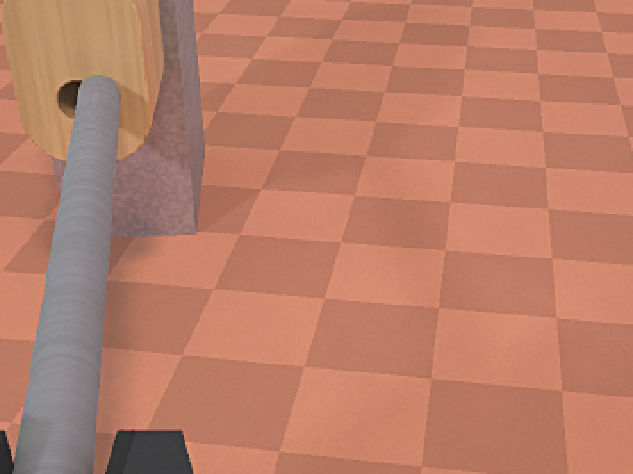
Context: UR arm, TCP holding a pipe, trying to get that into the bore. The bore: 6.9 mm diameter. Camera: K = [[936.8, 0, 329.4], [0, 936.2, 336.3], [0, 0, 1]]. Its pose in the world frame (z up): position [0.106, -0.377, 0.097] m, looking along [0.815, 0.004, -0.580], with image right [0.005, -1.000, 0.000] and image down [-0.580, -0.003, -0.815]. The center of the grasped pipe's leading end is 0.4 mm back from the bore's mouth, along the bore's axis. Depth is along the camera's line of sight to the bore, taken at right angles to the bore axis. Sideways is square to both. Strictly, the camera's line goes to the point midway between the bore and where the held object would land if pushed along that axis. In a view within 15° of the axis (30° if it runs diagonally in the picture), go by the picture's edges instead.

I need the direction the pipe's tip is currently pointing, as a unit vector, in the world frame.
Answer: [0.99, 0.16, 0.00]
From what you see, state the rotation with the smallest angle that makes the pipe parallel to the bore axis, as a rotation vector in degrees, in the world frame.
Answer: [0, 0, -5]
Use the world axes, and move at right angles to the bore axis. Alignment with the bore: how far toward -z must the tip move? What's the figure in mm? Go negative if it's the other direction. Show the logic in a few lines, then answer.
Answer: Move to the right ≈ -2.6 mm, along [0.06, -0.88, -0.47]
Move away from the viewer ≈ 2.8 mm, along [-0.03, 0.46, -0.89]
z: -2.6 × -0.47 + 2.8 × -0.89 = -1.3 mm
So: 1.3
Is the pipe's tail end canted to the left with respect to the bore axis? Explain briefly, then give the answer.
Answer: Tip at (99, 94)
50 mm back along its center line: (80, 249)
If it were straight, that would be at (41, 251)
The difference has a component of 35.5 px to the right
At about 8.87 px/mm, that's 35.5 / 8.87 = 4.0 mm
Its tail end leans asin(4.0 / 50) = 5° that way, so its tip points to the left
So: No
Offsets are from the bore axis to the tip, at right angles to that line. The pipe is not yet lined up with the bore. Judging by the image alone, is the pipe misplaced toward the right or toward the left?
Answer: Toward the right
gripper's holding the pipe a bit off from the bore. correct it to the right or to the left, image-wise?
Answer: to the left
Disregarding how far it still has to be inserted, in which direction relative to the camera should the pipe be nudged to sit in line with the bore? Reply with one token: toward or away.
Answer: away
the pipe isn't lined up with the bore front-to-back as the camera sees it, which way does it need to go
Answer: back, away from the camera
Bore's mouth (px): (79, 102)
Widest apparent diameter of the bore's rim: 45 px
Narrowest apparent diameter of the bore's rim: 39 px
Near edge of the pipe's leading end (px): (107, 76)
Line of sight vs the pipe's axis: 21°
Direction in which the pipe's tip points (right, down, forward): [-0.15, -0.57, 0.80]
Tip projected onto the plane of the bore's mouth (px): (100, 93)
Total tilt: 5°
